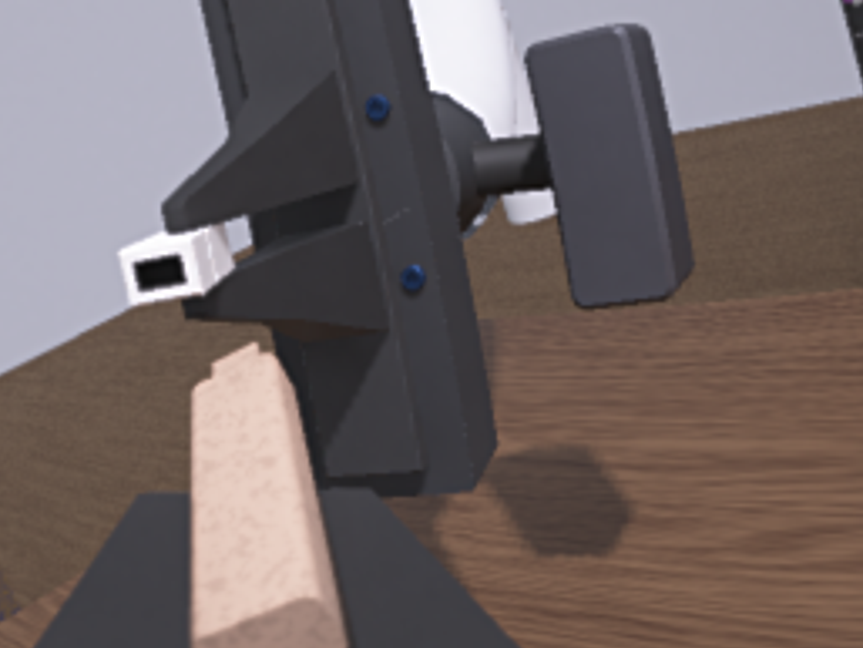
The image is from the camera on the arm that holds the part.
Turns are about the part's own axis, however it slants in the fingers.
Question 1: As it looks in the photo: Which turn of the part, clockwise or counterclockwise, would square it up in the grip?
Clockwise
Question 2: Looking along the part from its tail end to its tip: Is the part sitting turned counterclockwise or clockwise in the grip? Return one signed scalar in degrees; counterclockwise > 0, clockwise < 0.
27.6
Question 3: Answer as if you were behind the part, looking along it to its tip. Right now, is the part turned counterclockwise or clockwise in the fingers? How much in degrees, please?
Counterclockwise, 27.6 degrees
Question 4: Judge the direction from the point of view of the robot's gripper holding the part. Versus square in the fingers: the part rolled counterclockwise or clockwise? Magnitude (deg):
Counterclockwise, 27.6 degrees
